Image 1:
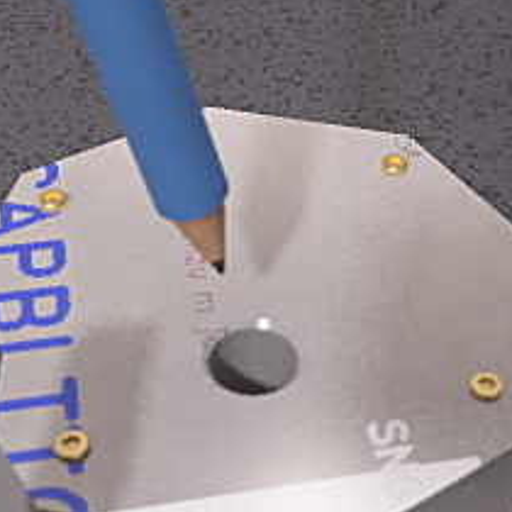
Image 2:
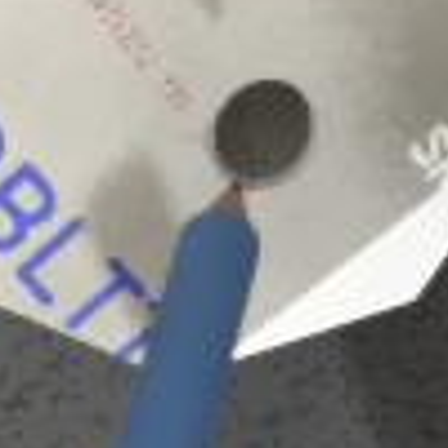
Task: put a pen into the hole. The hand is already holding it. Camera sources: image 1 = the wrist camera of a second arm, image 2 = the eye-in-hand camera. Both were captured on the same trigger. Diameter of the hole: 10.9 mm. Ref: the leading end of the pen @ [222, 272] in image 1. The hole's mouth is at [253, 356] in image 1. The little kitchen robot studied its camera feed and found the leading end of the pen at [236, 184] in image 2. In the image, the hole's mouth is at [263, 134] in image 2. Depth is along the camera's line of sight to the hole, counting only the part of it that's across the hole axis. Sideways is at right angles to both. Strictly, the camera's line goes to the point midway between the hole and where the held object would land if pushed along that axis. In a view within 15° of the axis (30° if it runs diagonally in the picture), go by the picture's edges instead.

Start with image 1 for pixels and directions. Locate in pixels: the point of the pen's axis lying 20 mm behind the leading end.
[167, 133]

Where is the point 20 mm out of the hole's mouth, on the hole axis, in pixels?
[254, 233]

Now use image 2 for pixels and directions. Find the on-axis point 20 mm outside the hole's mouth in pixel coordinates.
[286, 220]

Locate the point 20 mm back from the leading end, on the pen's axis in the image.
[205, 297]

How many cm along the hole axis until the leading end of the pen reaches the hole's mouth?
1.19 cm

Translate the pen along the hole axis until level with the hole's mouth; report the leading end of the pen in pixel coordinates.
[225, 134]

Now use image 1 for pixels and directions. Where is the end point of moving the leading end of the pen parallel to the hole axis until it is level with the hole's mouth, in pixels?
[223, 342]

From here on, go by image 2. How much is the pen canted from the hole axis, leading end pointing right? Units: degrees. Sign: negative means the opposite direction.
+16

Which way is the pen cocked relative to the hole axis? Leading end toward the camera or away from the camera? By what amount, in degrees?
Toward, 1°
